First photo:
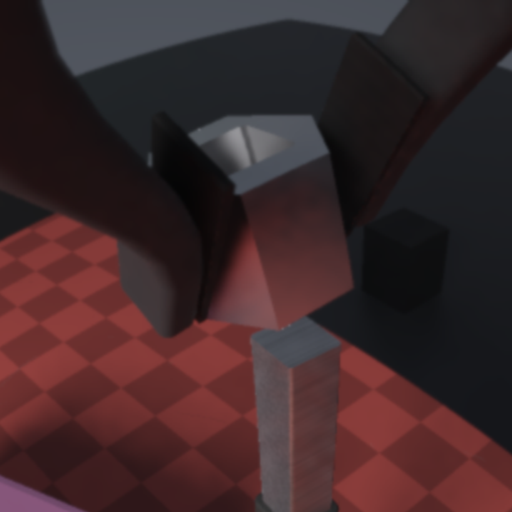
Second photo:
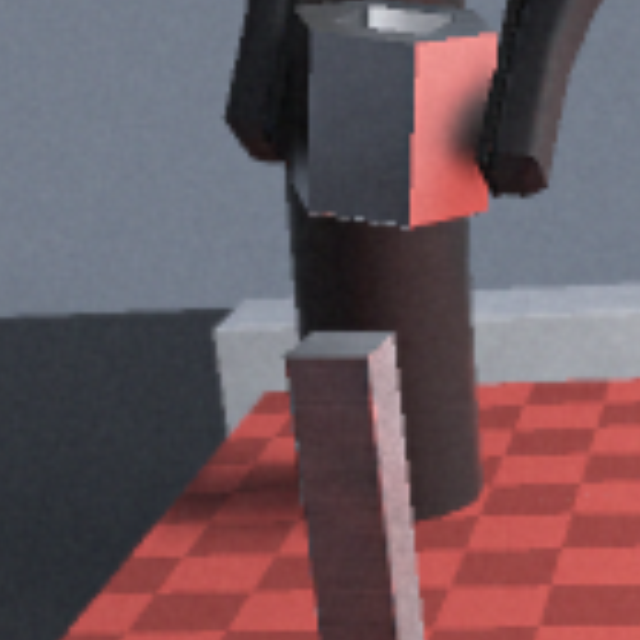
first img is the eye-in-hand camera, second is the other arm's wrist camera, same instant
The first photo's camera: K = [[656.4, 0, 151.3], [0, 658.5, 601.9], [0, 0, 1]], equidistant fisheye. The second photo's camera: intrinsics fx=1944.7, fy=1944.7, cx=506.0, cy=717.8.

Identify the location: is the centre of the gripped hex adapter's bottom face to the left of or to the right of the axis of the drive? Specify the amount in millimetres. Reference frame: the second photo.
9 mm right
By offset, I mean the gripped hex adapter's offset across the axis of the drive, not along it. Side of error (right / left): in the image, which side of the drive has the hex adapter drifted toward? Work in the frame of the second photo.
Right
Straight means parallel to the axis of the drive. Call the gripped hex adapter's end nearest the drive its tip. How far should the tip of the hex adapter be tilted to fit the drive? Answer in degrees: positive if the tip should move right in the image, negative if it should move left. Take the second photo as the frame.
+7.5°
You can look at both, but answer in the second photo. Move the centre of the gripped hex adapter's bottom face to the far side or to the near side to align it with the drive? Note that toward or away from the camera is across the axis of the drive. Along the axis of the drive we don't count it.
near side
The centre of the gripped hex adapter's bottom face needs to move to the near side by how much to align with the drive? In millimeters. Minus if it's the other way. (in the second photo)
1
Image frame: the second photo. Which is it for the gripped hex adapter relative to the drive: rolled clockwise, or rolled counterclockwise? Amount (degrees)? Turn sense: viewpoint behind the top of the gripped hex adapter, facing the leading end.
2.1 degrees clockwise
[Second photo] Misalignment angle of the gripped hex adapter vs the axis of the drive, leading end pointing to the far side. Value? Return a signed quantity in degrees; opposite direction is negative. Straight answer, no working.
5.7
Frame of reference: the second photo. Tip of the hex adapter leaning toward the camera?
No
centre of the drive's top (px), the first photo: (295, 339)
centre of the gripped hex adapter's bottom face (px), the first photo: (270, 277)
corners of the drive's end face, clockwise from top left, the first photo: (248, 335), (300, 312), (343, 343), (289, 369)
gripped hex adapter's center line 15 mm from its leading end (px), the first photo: (247, 199)
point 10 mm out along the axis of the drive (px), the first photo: (294, 296)
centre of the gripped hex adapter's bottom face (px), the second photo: (388, 197)
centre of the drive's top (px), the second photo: (339, 343)
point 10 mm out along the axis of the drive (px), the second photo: (331, 273)
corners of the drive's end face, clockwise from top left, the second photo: (281, 356), (311, 332), (395, 331), (368, 356)
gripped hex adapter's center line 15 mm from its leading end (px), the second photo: (392, 86)
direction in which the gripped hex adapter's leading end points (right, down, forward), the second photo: [-0.07, 0.86, 0.51]
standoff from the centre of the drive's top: 19 mm
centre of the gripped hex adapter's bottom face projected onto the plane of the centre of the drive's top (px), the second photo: (401, 335)
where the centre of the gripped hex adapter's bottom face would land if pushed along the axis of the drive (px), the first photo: (275, 366)
